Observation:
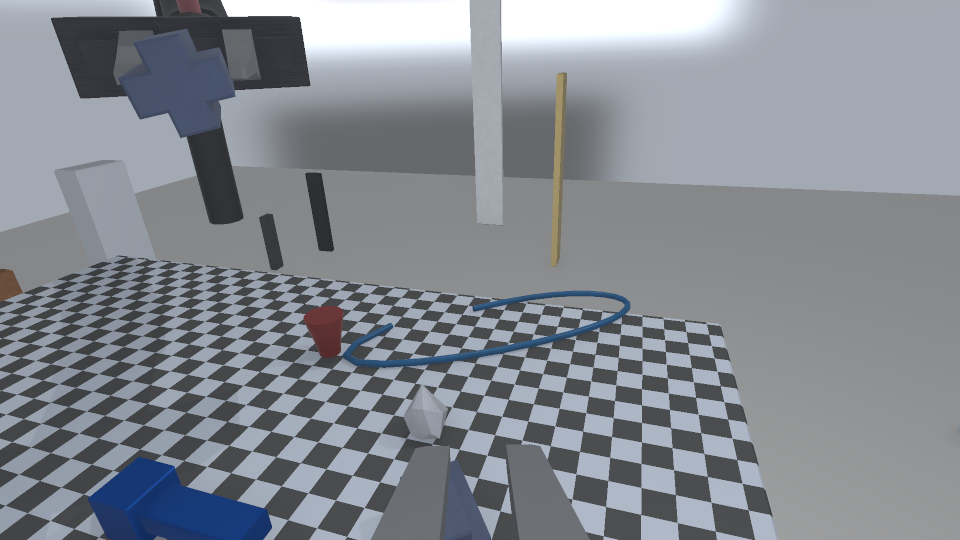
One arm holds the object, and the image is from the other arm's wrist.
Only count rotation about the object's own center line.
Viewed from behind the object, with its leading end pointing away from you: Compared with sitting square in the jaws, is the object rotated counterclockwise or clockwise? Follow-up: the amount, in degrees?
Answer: clockwise, 10.1°
